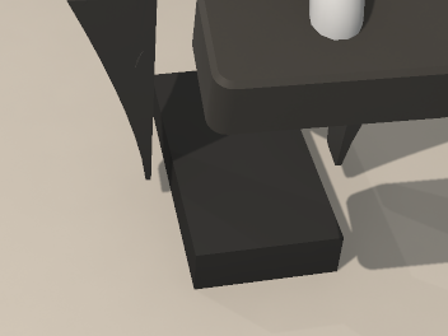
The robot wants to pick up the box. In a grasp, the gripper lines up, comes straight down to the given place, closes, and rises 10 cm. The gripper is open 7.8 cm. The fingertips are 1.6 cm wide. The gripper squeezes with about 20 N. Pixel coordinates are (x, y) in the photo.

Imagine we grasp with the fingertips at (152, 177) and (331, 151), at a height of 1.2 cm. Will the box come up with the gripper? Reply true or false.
true
